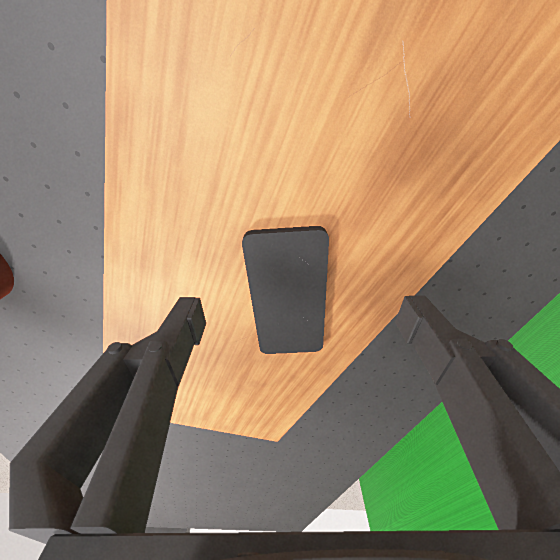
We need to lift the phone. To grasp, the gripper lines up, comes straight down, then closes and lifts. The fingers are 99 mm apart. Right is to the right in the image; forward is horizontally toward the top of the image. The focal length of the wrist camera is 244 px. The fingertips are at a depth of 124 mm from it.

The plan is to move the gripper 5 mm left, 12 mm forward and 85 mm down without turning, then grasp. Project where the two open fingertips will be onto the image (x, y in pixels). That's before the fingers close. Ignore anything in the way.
[222, 224] and [352, 223]

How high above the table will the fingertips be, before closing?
6 mm

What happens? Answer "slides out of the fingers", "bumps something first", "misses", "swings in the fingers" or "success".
slides out of the fingers

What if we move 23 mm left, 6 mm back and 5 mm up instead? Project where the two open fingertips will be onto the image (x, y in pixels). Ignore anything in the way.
[157, 327] and [353, 326]

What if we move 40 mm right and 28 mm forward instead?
[284, 262] and [508, 261]

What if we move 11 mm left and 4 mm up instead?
[179, 315] and [380, 314]

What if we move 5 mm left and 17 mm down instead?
[202, 290] and [378, 289]
